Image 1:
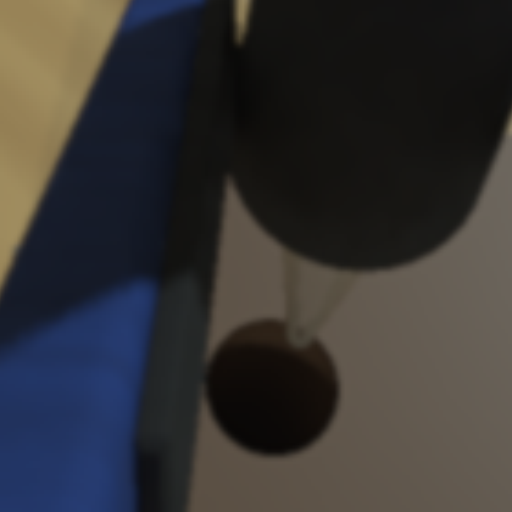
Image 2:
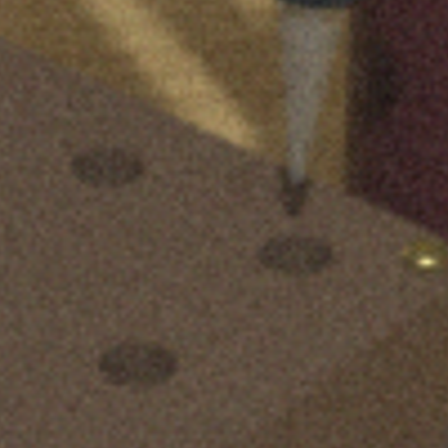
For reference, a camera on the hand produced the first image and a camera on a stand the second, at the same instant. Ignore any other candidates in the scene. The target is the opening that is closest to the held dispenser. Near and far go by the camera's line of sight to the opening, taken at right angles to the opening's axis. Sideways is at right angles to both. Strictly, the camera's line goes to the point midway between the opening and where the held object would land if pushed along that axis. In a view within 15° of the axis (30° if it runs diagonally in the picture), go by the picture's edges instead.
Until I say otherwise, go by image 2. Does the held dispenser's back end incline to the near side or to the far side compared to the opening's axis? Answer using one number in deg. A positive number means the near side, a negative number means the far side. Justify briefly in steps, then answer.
Bottom at [295, 178]
20 mm back along its center line: [309, 26]
If it were straight, that would be at [297, 28]
The difference has a component of 2.1 px to the far side
At about 4.45 px/mm, that's 2.1 / 4.45 = 0.5 mm
Its back end leans asin(0.5 / 20) = 1° that way, so its bottom points to the near side
So: -1
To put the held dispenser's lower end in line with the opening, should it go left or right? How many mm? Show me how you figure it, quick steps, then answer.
Bottom at [295, 178], opening at [295, 254]
Gap along the axis ≈ 10.6 mm
Pushed straight in, it lands at [295, 254]
Its miss has a component of 0.6 px left
Scale that way ≈ 8.13 px/mm
Offset = 0.6 / 8.13 = 0.1 mm
So: 0.1 mm right
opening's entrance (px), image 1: [272, 386]
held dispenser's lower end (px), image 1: [300, 333]
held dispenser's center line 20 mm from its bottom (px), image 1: [341, 196]
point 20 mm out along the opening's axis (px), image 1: [328, 278]
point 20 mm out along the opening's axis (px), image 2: [297, 109]
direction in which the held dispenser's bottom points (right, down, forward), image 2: [-0.11, 0.69, 0.71]
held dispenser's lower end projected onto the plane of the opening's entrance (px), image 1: [272, 388]
